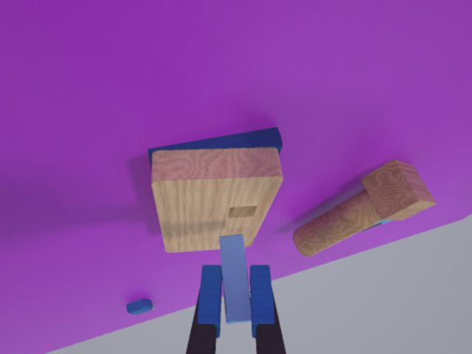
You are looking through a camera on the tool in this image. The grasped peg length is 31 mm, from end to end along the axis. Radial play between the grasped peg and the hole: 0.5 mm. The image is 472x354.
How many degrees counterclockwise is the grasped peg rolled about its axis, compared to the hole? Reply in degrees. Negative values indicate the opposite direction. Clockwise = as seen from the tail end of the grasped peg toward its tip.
7
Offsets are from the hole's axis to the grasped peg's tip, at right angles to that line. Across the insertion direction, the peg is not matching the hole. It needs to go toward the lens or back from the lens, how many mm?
Toward the lens, 10 mm.
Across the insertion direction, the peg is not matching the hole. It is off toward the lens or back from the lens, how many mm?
Back from the lens, 10 mm.
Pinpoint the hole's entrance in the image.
x=242, y=212
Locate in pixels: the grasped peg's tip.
x=231, y=238
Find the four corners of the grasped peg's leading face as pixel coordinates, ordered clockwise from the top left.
x=219, y=235, x=243, y=233, x=242, y=240, x=220, y=242
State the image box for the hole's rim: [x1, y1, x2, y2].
[227, 205, 257, 218]
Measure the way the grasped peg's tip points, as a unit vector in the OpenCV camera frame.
[-0.10, -0.89, 0.44]
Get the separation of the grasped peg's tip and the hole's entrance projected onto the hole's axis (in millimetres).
7 mm
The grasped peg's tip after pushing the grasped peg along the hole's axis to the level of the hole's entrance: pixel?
x=229, y=222
